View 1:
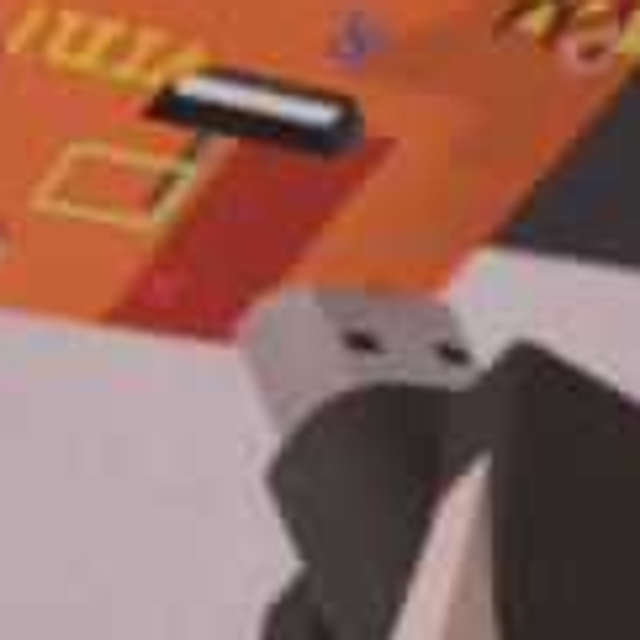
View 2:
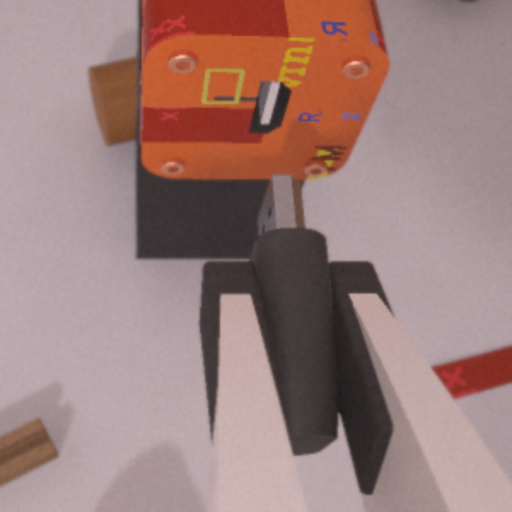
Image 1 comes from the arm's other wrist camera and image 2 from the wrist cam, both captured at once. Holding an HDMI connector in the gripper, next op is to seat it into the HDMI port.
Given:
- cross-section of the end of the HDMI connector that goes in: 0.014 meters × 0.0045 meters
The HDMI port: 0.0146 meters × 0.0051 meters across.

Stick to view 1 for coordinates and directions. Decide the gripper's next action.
It's lined up and straight, so slide it straight in.
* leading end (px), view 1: (356, 315)
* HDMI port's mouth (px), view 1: (263, 110)
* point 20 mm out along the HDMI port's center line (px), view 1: (388, 375)
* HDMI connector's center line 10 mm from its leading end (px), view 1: (425, 459)
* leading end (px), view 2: (279, 196)
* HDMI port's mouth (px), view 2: (270, 108)
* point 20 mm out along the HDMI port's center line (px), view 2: (281, 223)
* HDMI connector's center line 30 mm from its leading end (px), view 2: (294, 396)
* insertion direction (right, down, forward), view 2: [0.00, -0.93, 0.37]
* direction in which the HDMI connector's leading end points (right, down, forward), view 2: [0.00, -0.93, 0.37]
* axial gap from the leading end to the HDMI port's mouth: 15.7 mm
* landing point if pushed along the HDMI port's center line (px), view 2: (270, 108)
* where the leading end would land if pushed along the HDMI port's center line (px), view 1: (260, 109)
